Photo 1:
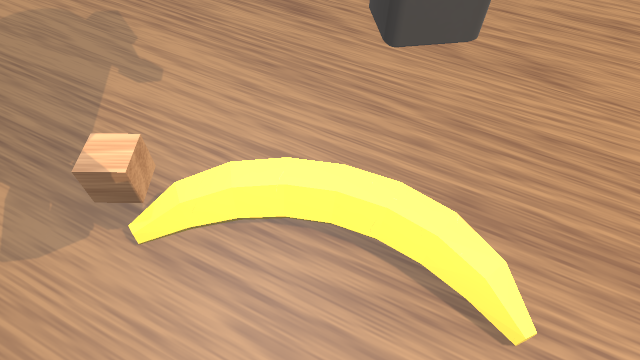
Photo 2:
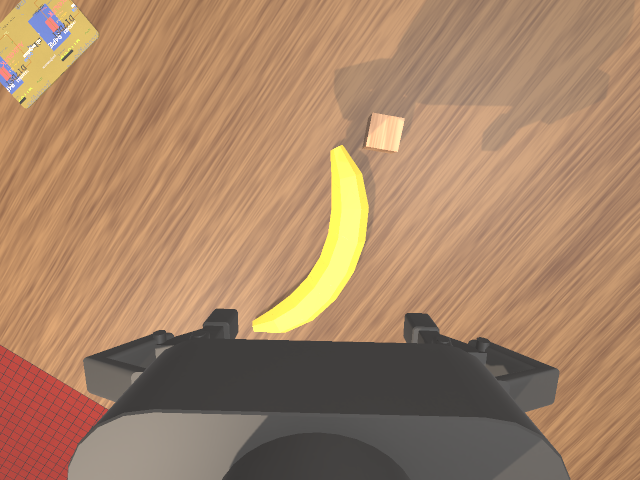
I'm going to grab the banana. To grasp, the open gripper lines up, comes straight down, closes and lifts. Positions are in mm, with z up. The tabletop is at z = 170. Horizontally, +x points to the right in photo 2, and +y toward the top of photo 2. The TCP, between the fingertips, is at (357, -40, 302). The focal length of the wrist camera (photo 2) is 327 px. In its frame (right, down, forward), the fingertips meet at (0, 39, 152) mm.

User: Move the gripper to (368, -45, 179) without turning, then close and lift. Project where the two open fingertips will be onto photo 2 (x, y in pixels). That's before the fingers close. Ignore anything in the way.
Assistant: (289, 262) and (381, 264)

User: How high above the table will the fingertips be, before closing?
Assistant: 9 mm

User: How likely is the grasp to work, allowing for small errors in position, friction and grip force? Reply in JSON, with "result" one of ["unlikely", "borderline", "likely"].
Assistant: {"result": "likely"}
